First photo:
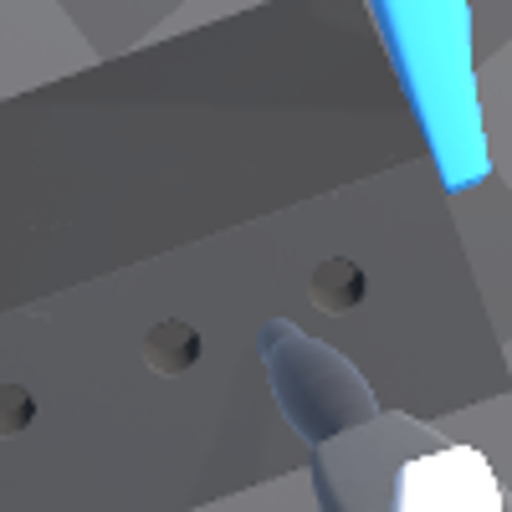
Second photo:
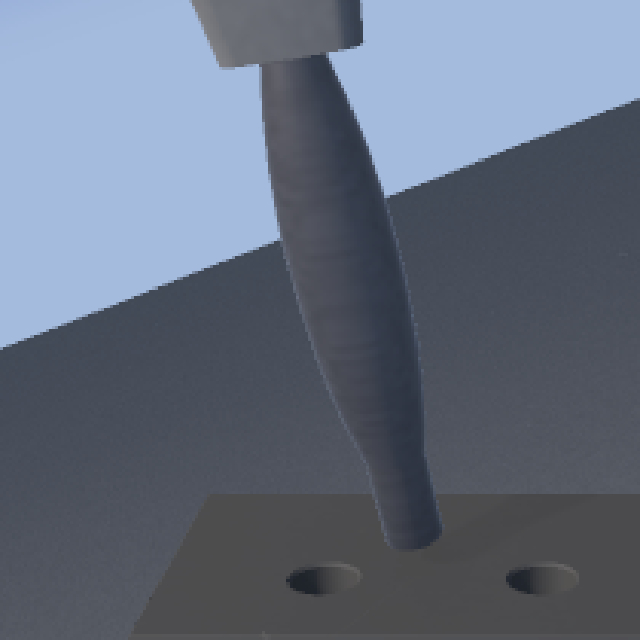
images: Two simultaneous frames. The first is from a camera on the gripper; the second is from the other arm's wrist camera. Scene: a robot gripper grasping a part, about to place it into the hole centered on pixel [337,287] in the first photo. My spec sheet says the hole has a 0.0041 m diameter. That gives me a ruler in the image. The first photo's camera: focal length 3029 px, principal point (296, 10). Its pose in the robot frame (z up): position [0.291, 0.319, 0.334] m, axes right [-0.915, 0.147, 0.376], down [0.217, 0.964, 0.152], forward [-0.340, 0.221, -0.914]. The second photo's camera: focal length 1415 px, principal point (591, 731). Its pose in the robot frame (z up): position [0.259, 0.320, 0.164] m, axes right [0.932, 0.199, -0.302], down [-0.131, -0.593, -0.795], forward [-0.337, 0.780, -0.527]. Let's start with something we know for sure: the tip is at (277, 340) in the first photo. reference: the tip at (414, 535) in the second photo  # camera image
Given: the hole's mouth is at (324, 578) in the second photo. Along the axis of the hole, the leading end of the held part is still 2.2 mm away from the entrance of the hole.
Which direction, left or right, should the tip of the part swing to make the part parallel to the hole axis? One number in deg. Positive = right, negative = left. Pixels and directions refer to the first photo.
+8
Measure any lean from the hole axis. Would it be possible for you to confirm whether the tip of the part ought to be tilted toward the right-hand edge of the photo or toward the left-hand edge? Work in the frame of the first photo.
It ought to be tilted toward the right-hand edge.
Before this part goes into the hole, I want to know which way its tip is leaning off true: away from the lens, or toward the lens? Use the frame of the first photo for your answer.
Away from the lens
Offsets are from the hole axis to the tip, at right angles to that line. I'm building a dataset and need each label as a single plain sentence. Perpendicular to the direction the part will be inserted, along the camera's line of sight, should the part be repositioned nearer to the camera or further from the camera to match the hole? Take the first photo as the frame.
It should be repositioned nearer to the camera.
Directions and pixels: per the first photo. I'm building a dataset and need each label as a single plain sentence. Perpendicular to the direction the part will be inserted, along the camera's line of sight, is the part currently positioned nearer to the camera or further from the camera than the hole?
It is positioned further from the camera.
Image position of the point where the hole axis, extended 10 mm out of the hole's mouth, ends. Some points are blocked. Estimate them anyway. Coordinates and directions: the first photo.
(353, 338)
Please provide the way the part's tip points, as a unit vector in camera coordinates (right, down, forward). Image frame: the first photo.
[-0.20, -0.14, 0.97]
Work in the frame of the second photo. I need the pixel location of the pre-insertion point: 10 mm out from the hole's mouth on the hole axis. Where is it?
(306, 420)
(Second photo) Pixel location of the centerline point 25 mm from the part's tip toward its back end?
(304, 103)
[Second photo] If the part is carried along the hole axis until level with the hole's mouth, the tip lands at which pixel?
(417, 567)
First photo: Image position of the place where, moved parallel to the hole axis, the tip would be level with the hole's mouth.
(275, 329)
